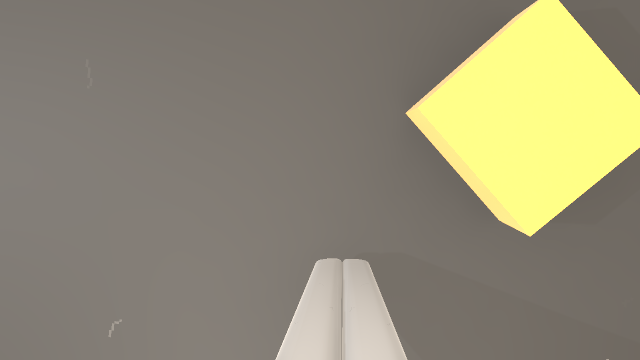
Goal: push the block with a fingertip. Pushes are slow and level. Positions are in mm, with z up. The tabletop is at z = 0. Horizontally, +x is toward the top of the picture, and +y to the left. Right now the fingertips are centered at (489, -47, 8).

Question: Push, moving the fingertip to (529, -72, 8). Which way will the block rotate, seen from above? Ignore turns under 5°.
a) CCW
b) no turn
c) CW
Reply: c

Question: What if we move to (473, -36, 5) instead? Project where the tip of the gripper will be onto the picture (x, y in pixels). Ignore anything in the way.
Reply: (301, 316)

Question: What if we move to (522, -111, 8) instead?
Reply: (594, 141)
